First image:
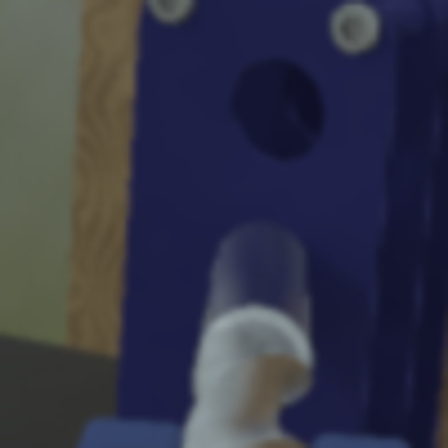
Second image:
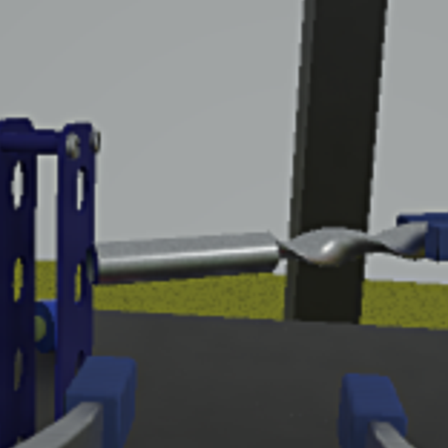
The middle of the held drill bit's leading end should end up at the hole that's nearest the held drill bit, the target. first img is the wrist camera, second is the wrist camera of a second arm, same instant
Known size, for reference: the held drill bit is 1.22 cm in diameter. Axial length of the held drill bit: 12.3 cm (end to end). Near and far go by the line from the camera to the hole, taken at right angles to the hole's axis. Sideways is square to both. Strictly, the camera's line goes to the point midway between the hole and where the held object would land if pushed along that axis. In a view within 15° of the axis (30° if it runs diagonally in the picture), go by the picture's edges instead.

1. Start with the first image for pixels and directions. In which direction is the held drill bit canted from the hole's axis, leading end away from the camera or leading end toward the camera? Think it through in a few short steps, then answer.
Leading end at [261, 265]
50 mm back along its center line: [255, 353]
If it were straight, that would be at [66, 354]
The difference has a component of 147.5 px toward the camera
At about 7.6 px/mm, that's 147.5 / 7.6 = 19.4 mm
Its rear end leans asin(19.4 / 50) = 23° that way, so its leading end points away from the camera
Answer: away
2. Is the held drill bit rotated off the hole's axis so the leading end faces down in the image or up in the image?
up
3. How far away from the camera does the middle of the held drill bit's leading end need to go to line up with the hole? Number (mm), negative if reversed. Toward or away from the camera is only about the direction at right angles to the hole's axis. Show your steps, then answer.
The first image: leading end at [261, 265], hole at [261, 300]
The second image: leading end at [90, 265], hole at [81, 284]
Let g be the gap along the axis, d the offset away from the first image's camera, and s the offset downward in the first image
s ≈ -4.3 mm
In the first image it looks -2.0 mm out along the axis: 0.49 g + 0.87 d + 0.01 s = -2.0
In the second image it looks 2.0 mm out along the axis: 0.98 g - 0.15 d + 0.15 s = 2.0
Solving: g = 2.2 mm, d = -3.5 mm
Answer: 3.5
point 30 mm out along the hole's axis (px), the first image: [155, 352]
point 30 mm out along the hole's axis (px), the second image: [188, 291]
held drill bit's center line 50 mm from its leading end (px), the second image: [257, 253]
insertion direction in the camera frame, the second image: [-1.00, -0.07, -0.02]
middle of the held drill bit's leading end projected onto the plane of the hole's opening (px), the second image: [82, 264]
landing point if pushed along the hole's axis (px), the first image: [268, 262]
